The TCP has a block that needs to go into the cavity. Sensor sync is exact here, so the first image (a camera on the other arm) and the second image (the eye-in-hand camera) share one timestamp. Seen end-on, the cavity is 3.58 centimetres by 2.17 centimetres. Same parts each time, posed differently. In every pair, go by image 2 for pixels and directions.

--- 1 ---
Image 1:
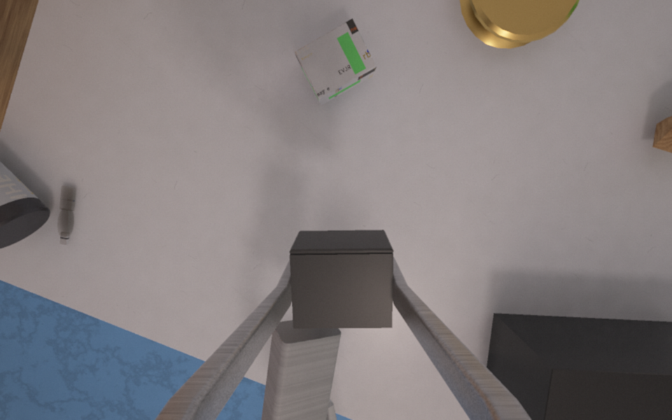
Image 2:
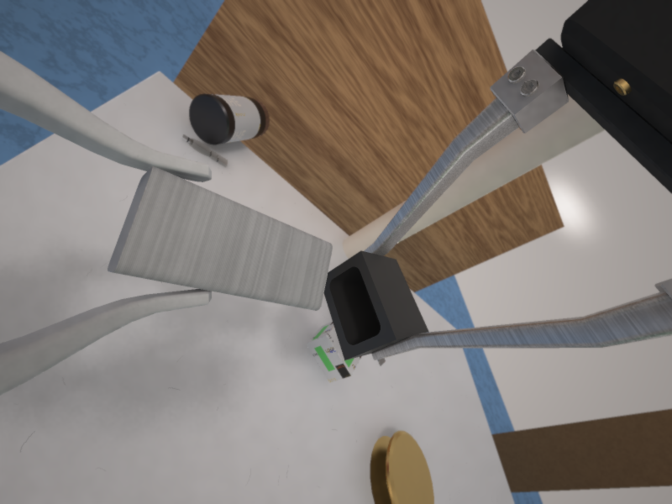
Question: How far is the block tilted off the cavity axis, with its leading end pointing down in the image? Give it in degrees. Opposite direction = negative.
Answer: 9
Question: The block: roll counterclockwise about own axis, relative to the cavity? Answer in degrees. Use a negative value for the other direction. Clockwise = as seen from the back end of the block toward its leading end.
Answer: -30
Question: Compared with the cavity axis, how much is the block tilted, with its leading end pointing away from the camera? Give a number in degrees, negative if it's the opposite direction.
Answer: -4

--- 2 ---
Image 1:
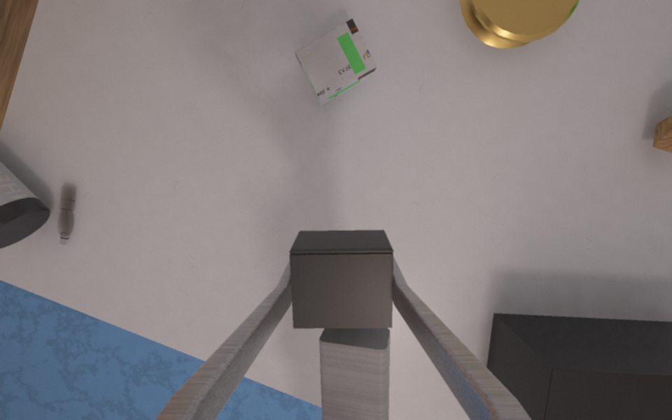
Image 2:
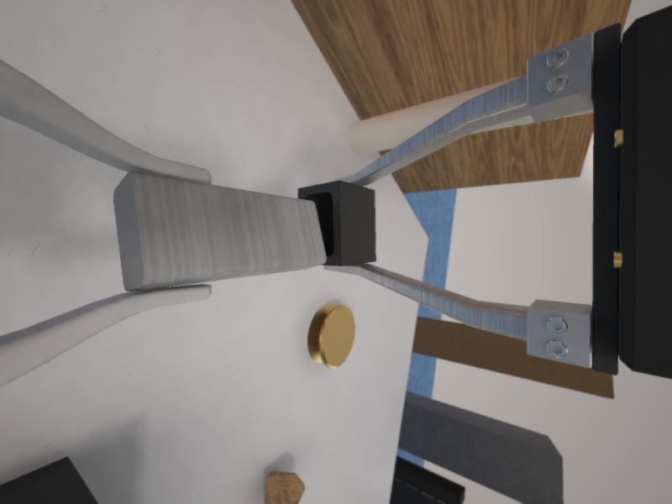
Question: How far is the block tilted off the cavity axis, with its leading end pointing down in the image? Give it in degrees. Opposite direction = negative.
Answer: 0
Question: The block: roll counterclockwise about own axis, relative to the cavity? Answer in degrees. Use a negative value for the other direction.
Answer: 14
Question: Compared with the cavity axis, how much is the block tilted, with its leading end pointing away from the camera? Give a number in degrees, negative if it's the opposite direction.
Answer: 0

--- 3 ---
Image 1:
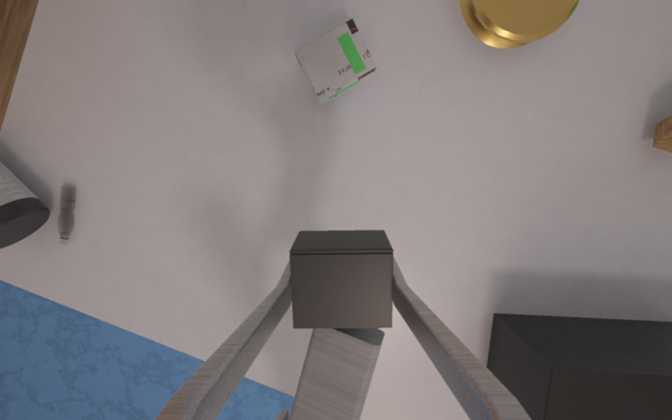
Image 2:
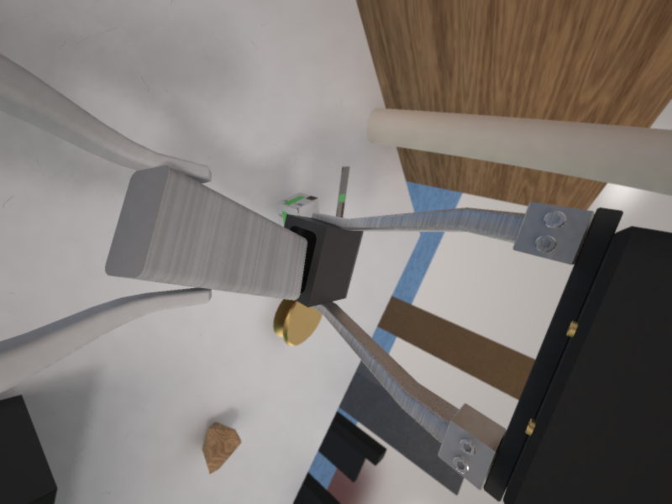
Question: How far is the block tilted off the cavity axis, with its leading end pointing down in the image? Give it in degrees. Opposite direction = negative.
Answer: 13
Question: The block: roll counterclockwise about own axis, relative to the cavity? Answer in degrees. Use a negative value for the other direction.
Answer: 17
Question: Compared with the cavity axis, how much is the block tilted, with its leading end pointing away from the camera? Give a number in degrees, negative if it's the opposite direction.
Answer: 11
